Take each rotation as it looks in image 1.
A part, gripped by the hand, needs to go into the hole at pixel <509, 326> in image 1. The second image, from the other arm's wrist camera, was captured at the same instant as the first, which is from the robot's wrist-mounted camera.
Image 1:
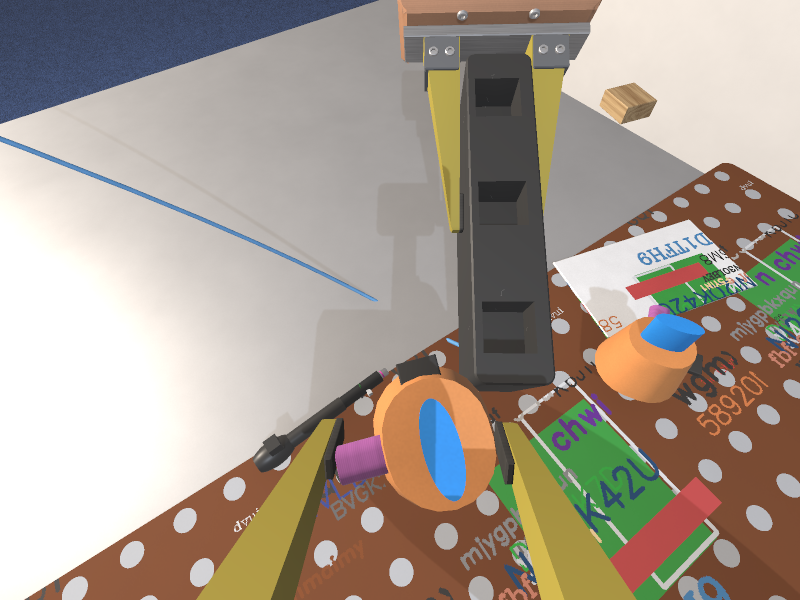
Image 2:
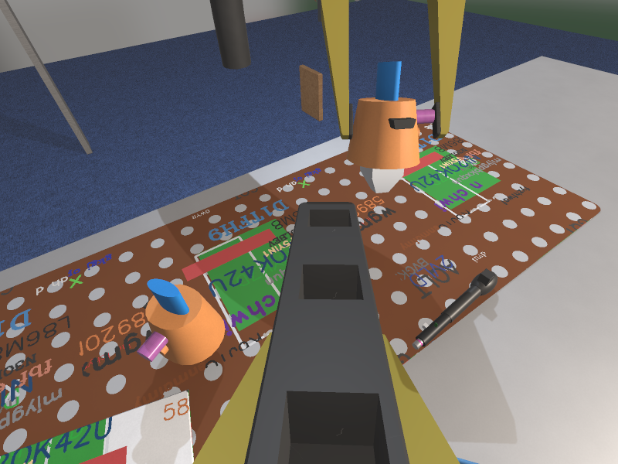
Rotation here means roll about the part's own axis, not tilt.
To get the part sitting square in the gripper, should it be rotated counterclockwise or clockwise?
Clockwise
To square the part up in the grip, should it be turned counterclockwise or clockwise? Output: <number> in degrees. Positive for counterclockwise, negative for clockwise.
-15.7
